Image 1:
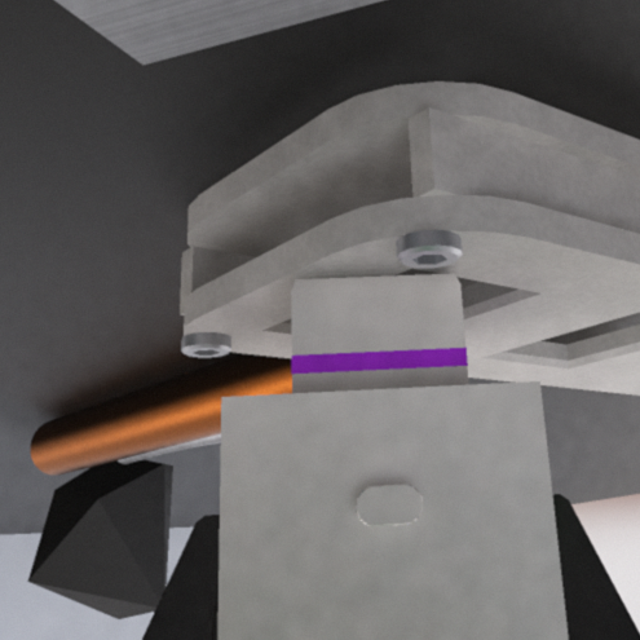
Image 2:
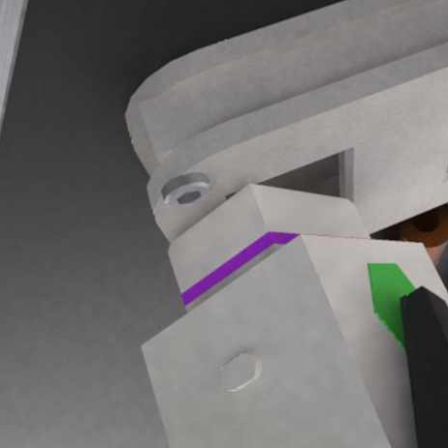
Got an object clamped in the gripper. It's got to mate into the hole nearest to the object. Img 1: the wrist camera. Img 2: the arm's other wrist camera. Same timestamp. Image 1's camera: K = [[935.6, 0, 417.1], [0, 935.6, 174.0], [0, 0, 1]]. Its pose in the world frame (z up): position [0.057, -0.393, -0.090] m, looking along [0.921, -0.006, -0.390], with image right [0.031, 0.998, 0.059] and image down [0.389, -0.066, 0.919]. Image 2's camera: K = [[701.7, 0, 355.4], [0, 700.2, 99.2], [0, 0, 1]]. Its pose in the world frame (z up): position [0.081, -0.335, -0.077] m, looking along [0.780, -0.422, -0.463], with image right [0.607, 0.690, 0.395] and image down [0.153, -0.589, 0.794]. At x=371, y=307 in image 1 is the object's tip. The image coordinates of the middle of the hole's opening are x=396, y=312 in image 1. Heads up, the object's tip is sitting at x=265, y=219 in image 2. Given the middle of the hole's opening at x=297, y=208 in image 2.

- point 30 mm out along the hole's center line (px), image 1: x=411, y=595
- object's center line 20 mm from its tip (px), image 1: x=379, y=496
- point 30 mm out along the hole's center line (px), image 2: x=376, y=400
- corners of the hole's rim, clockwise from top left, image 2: x=232, y=196, x=347, y=152, x=347, y=219, x=255, y=256
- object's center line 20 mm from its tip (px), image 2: x=316, y=345
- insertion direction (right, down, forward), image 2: [-0.39, -0.79, 0.46]
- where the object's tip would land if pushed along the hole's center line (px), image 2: x=264, y=217
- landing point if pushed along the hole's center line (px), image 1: x=371, y=303
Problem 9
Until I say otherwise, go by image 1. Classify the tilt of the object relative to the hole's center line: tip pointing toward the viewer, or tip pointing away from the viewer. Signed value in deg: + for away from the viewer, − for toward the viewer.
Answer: -1
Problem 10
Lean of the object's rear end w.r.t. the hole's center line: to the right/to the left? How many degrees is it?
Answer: 0°
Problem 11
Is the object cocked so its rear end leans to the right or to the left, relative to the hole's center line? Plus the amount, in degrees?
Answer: 0°
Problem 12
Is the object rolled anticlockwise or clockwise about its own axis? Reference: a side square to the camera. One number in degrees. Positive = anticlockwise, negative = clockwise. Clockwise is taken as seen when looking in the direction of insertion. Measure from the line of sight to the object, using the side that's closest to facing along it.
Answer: -3
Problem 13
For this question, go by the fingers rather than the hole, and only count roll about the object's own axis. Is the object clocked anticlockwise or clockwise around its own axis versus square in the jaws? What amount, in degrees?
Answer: 4° clockwise
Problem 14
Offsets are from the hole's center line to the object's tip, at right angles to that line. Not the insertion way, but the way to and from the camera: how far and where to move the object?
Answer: 4.7 mm farther from the camera
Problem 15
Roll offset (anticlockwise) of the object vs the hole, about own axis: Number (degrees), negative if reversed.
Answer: 35
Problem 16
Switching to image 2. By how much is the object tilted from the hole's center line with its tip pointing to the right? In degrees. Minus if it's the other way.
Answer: -1
